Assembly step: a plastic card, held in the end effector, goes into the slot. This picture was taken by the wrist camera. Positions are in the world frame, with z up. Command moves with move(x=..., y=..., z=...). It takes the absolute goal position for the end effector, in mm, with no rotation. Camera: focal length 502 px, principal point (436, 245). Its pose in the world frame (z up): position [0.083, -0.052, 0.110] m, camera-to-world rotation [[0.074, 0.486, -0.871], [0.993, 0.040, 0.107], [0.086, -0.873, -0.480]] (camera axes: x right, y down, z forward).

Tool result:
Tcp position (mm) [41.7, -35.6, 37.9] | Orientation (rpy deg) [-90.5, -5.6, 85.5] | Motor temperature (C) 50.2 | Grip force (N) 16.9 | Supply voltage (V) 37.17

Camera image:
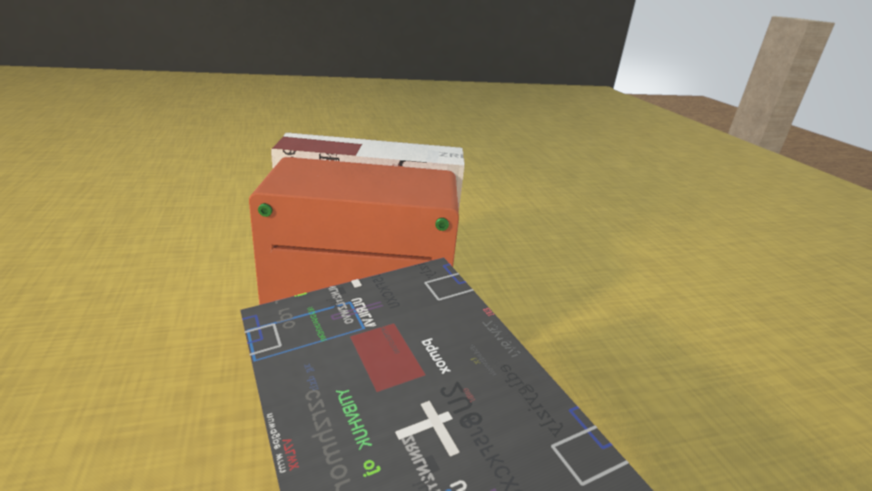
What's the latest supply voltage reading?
37.17 V

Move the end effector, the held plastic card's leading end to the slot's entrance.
move(x=0.6, y=-37.5, z=22.7)
